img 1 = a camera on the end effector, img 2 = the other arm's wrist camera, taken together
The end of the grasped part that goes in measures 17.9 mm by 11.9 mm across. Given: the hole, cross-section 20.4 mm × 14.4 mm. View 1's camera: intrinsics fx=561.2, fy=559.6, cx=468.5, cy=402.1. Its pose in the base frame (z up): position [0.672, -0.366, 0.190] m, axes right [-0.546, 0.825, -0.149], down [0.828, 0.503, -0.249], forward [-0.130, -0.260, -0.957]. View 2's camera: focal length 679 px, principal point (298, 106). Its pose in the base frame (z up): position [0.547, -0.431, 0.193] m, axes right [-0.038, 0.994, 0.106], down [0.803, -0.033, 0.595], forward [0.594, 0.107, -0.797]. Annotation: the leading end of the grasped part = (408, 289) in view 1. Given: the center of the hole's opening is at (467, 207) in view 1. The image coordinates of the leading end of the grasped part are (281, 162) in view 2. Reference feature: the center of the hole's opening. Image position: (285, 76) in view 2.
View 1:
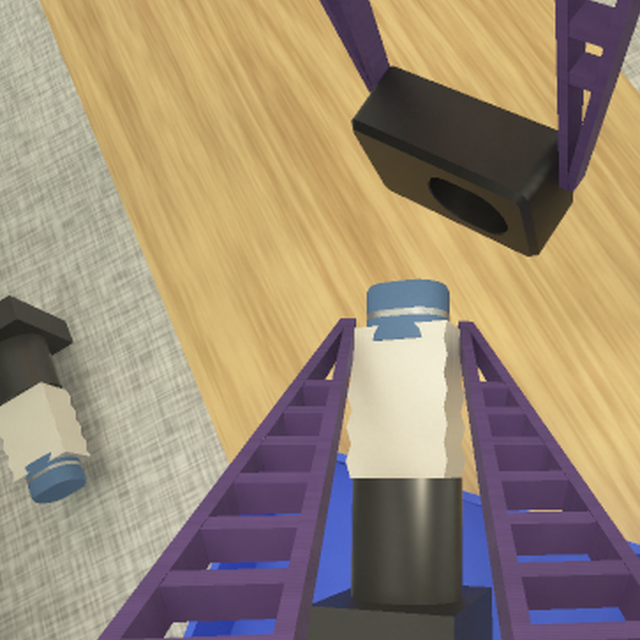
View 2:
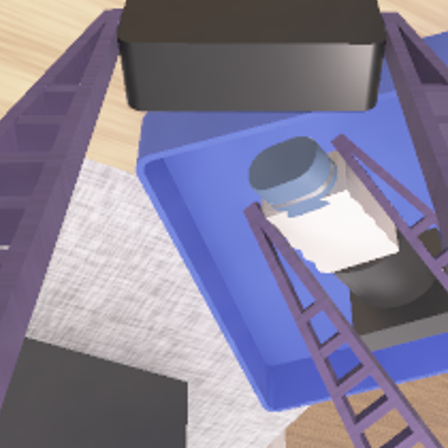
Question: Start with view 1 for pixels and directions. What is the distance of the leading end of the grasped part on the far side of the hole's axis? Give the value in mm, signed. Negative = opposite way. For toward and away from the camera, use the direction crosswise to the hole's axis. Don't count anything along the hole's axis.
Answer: -0.7
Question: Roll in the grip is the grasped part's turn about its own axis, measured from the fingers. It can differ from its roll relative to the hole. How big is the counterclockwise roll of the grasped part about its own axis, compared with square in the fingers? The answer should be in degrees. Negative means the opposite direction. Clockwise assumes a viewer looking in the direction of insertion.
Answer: 23.5
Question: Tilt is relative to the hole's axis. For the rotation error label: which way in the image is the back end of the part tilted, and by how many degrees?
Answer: Right, 31.5°
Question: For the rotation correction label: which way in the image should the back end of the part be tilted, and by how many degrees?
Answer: Left, 31.5°
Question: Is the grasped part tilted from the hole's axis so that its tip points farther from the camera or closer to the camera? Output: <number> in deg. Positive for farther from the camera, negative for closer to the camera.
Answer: 10.2
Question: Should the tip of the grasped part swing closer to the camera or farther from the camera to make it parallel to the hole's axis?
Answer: Closer
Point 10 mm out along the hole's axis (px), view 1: (442, 244)
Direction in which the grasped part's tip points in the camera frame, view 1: [-0.01, -0.99, 0.12]
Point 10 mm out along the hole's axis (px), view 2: (284, 115)
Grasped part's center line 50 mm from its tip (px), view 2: (376, 260)
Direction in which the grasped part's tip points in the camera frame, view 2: [-0.49, -0.57, -0.66]
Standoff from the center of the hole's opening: 22.5 mm
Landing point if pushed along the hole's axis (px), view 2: (284, 78)
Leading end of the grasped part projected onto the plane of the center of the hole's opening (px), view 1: (465, 204)
